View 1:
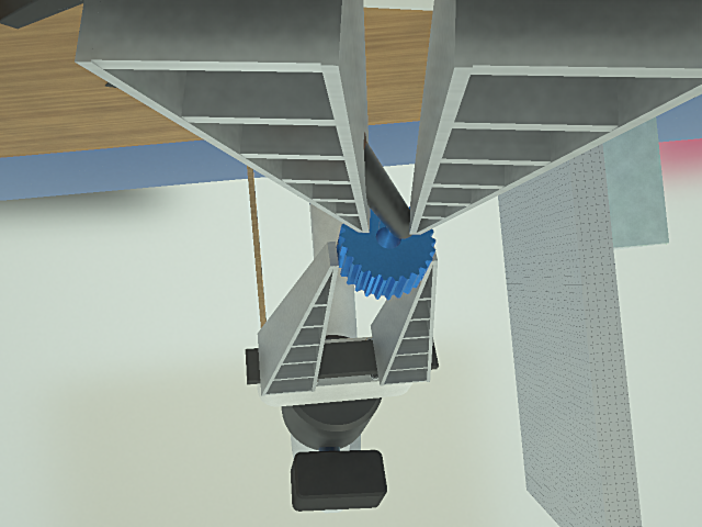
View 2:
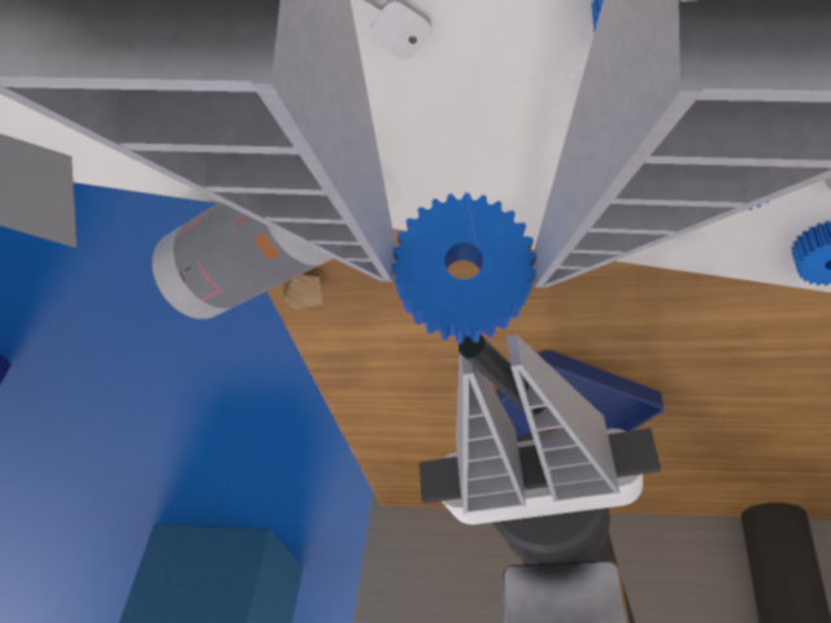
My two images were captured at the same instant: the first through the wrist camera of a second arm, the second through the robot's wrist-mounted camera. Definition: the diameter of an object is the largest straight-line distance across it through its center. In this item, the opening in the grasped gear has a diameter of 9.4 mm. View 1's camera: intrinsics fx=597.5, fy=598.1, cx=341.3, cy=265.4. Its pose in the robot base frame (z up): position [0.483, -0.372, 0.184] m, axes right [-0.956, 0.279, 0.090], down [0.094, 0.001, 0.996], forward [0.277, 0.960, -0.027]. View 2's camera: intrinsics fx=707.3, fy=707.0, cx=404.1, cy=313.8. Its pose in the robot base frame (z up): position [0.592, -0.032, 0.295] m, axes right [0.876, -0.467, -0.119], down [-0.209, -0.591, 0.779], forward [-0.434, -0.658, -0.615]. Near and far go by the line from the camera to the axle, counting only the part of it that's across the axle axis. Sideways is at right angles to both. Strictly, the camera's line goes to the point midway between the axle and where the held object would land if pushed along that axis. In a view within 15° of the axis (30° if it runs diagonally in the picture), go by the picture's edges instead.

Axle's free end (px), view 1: [403, 225]
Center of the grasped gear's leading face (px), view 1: [388, 237]
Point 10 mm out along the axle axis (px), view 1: [409, 233]
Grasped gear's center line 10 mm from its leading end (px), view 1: [383, 251]
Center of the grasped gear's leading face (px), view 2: [463, 277]
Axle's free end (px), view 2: [471, 344]
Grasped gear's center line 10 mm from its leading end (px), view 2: [463, 266]
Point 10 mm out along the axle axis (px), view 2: [457, 331]
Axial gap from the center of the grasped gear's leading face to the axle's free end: 29.8 mm
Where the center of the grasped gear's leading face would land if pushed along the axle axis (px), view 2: [504, 323]
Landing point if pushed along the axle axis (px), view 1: [368, 214]
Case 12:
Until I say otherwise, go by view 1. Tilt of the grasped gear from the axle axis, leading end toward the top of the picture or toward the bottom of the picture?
Up
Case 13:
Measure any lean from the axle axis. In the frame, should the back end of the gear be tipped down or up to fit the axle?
up
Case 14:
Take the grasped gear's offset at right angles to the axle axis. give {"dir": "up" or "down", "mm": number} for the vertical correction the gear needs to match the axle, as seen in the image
{"dir": "down", "mm": 4.4}
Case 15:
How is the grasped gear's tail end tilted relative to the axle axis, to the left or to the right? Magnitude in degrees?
Left, 23 degrees
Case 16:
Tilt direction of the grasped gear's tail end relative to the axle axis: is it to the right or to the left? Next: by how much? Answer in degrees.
Left, 23 degrees
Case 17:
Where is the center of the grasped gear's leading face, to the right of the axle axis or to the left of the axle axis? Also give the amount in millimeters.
Left, 11.2 mm
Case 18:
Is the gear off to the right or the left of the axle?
It's off to the left.
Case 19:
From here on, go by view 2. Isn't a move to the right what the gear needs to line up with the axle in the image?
No
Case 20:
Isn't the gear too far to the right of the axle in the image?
Yes
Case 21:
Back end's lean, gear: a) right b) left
a
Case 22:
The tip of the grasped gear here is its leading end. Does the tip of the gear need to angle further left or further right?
Further right
